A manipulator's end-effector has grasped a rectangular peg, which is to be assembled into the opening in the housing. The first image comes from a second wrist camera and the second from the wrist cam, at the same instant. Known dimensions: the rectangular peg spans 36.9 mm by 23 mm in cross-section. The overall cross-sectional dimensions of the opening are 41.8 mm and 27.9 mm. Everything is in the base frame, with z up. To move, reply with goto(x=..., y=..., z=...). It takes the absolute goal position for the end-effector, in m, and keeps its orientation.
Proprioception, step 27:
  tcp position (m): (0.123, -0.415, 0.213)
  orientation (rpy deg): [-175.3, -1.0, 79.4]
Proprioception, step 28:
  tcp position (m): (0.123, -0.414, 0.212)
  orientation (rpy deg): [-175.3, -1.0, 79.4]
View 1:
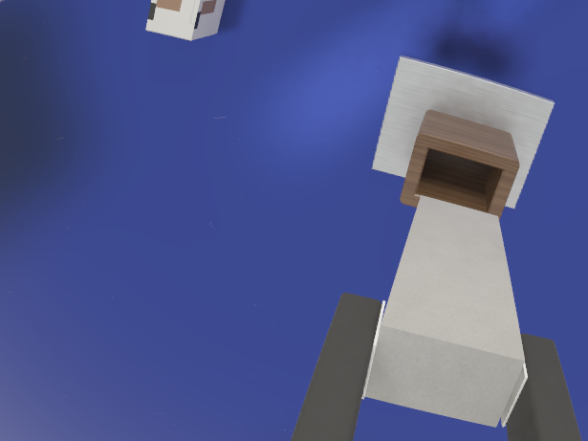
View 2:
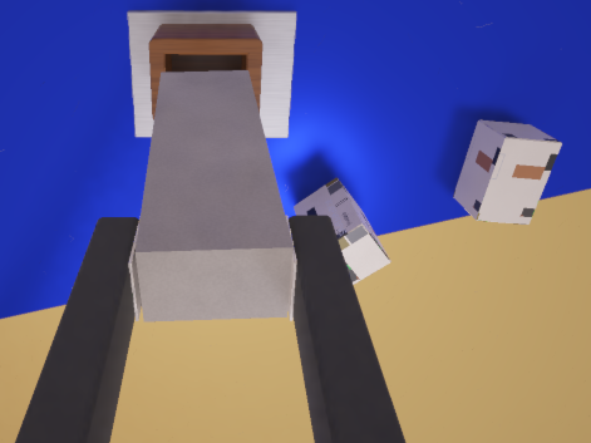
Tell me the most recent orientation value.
[-175.3, -1.0, 79.4]

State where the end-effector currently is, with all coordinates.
(0.123, -0.414, 0.212)
